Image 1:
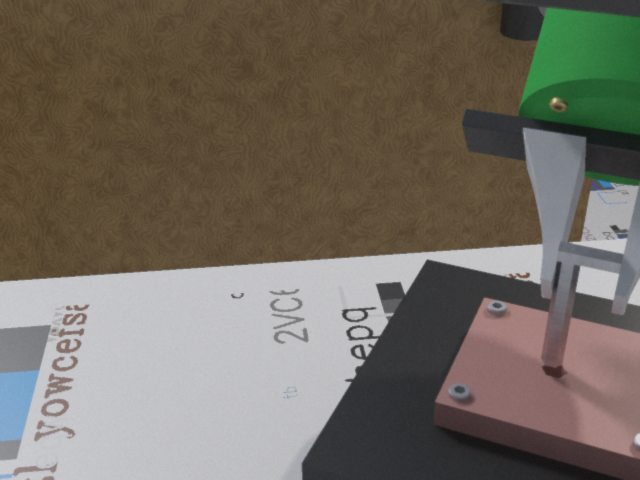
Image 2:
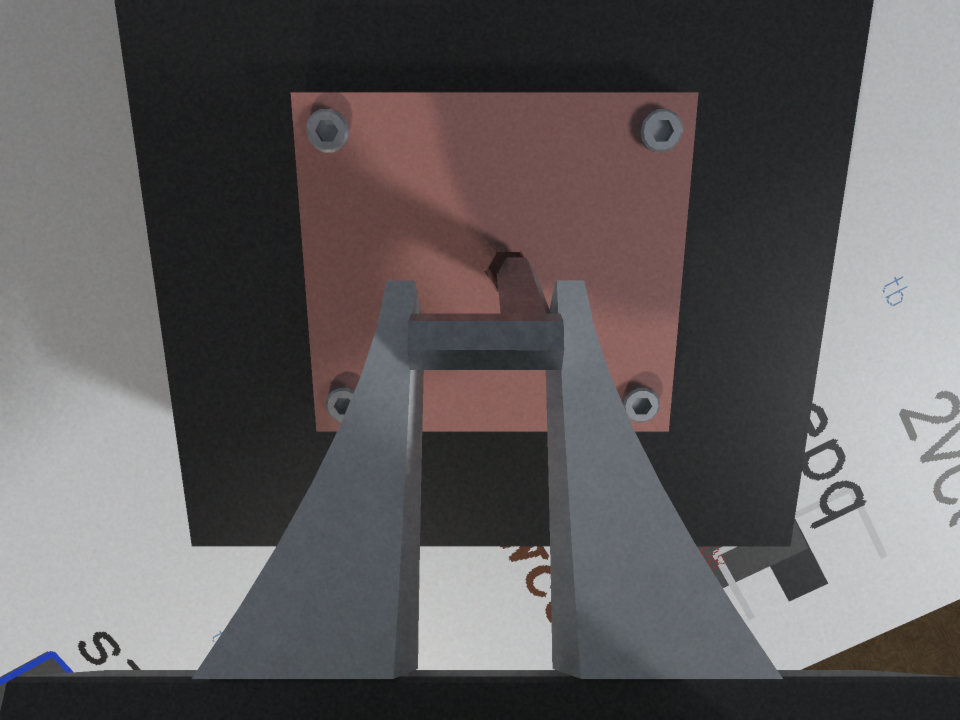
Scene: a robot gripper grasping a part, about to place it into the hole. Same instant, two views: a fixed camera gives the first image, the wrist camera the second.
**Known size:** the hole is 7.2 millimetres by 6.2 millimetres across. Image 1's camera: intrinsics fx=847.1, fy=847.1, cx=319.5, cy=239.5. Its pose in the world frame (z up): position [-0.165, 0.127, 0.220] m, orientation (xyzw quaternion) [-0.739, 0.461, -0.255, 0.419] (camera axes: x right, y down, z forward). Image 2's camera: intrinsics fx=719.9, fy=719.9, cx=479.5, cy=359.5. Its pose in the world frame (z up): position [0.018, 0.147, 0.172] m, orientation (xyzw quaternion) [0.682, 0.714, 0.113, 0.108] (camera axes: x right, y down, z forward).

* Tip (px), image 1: [551, 361]
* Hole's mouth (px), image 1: [554, 369]
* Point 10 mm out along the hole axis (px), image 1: [559, 343]
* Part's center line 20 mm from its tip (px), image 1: [561, 307]
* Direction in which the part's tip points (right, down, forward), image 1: [0.00, 0.85, 0.52]
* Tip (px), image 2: [516, 274]
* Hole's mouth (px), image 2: [508, 271]
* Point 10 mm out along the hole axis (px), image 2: [510, 283]
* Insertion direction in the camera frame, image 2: [0.00, -0.31, 0.95]
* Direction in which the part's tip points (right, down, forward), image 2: [0.00, -0.31, 0.95]
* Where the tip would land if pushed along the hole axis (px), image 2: [515, 270]
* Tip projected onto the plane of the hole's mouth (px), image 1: [550, 368]

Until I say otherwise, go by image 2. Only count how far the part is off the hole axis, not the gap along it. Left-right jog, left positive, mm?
1.2 mm

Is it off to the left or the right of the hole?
right

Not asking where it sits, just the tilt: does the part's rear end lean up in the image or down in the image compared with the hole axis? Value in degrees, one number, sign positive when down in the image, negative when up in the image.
0.0

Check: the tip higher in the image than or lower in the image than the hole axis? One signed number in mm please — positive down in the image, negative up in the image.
0.0
